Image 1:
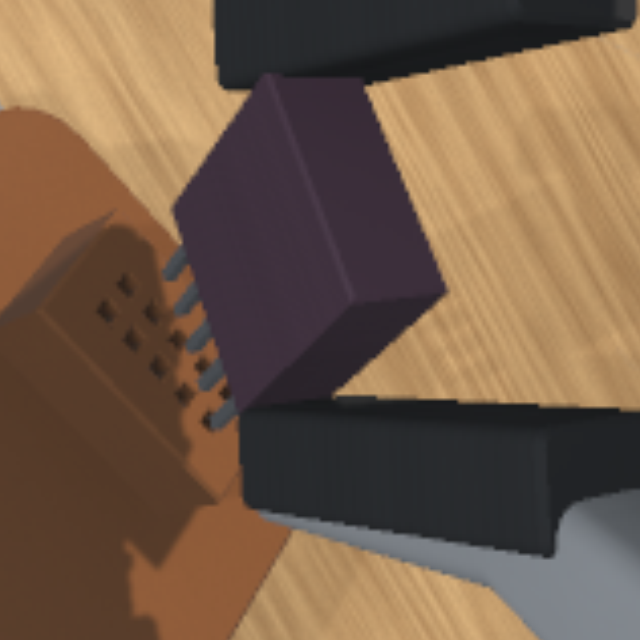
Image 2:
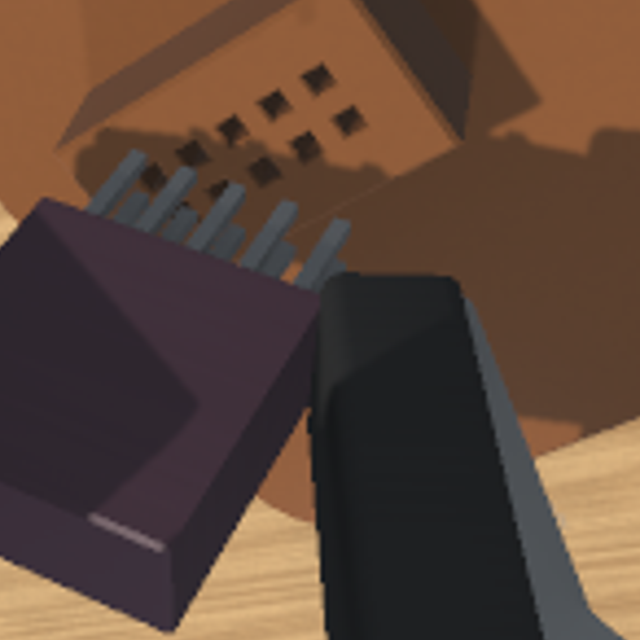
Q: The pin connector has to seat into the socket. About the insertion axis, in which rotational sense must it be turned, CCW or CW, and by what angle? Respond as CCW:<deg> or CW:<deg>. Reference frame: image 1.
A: CCW:41

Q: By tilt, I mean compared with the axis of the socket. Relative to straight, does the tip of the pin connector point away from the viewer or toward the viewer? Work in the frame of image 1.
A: away

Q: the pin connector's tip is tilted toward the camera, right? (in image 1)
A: no

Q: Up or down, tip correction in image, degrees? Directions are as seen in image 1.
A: Up 16°

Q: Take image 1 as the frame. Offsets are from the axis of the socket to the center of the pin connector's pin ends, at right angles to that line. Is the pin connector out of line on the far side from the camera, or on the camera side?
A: On the camera side, 0.7 mm.

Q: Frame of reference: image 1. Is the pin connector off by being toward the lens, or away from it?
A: Toward the lens, 0.7 mm.

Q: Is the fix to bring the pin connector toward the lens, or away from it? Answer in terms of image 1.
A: Away from the lens, 0.7 mm.
